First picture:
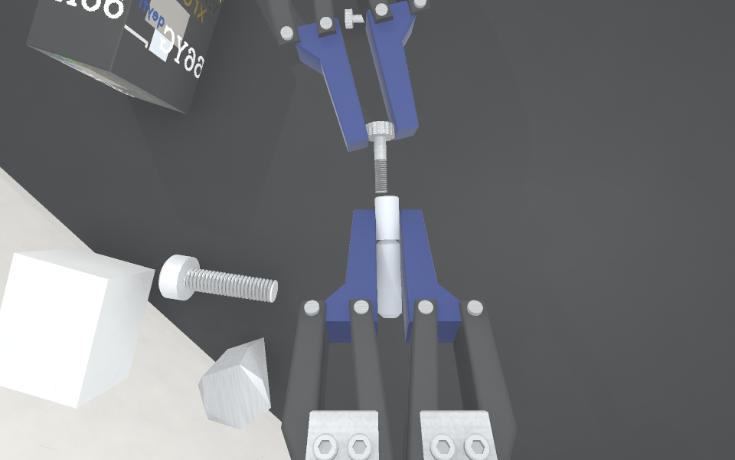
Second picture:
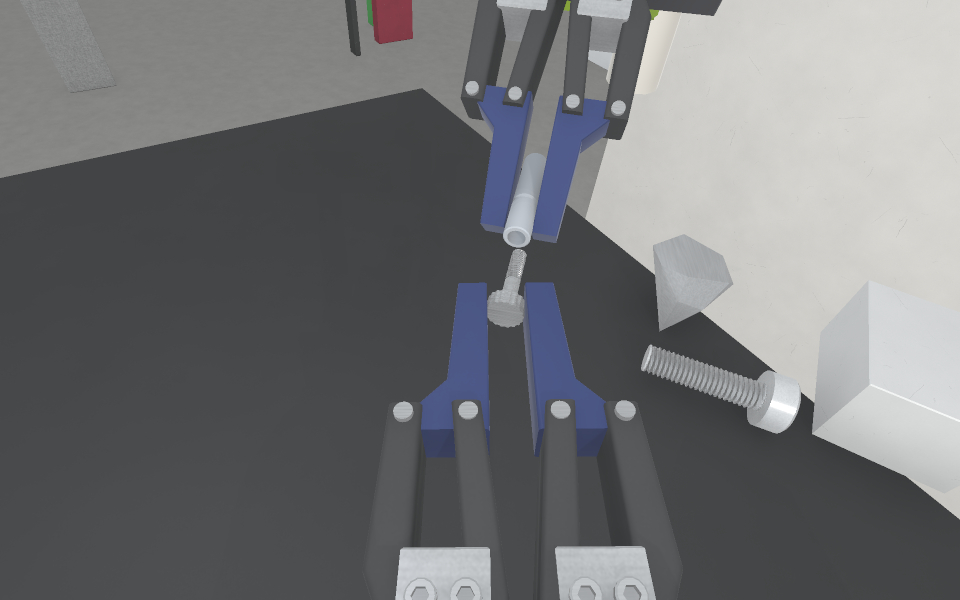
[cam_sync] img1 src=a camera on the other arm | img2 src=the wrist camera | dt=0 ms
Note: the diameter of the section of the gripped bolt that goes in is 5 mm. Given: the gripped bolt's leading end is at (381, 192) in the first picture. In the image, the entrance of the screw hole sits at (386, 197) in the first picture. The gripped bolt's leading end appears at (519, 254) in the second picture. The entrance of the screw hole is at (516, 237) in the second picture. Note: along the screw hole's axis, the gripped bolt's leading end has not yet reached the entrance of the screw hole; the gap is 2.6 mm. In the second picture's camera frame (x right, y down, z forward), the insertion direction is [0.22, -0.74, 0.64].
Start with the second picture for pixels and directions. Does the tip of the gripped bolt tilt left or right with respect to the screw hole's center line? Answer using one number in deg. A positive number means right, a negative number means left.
0
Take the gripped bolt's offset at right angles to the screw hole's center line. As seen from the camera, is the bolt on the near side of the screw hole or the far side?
far
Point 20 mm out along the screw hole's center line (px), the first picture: (385, 146)
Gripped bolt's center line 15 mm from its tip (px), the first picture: (380, 155)
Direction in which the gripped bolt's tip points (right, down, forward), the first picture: [0.03, 1.00, -0.04]
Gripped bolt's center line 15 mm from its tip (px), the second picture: (511, 286)
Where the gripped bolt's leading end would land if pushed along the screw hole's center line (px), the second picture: (520, 249)
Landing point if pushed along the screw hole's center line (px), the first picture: (381, 198)
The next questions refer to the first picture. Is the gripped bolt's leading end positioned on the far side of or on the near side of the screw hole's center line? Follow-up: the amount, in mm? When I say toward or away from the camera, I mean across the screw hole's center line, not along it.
Far side, 4.6 mm
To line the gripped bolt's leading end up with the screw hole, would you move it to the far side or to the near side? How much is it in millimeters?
Near side, 4.6 mm
